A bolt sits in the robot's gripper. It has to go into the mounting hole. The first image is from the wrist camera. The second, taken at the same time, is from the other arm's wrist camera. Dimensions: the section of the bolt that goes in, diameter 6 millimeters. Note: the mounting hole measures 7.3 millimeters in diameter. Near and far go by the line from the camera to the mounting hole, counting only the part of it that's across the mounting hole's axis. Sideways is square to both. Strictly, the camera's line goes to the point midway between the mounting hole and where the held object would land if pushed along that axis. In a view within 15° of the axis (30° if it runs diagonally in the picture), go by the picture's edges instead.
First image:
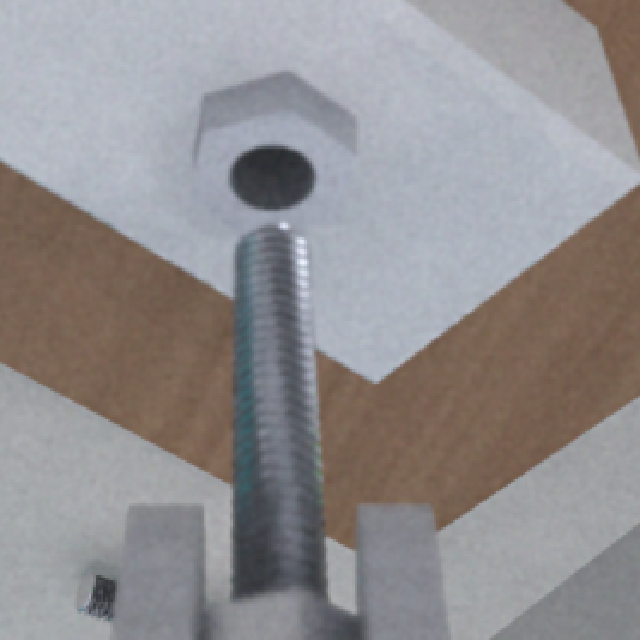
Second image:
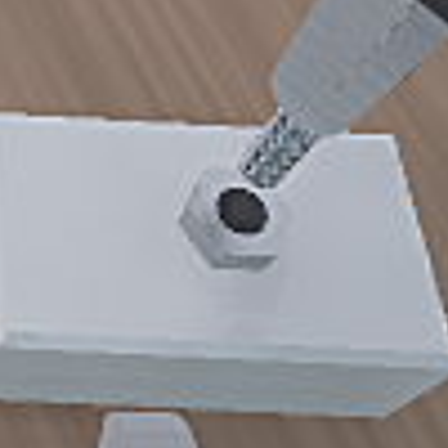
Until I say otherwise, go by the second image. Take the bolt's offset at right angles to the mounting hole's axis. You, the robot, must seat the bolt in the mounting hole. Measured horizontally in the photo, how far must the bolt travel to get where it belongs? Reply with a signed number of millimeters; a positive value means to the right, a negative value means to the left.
+1.8 mm
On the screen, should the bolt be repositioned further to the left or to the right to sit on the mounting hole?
It should be repositioned further to the right.
